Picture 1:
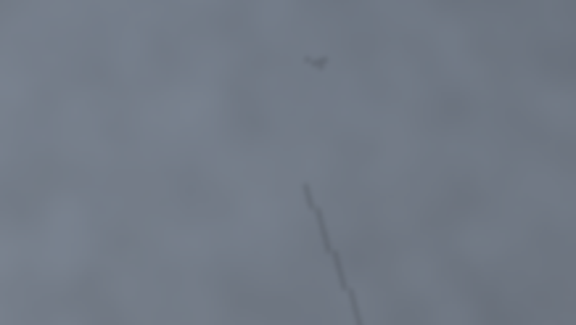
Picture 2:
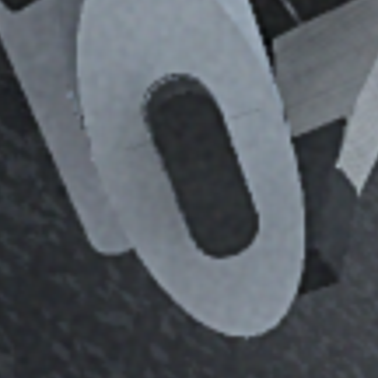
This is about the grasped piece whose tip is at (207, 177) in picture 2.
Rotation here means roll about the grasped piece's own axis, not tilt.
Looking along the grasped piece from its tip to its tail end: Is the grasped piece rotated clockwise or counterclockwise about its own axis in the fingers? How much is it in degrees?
clockwise, 18.0°
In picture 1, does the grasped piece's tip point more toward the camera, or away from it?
away
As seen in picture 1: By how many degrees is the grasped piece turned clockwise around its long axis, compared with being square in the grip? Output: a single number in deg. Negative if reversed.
-18.0
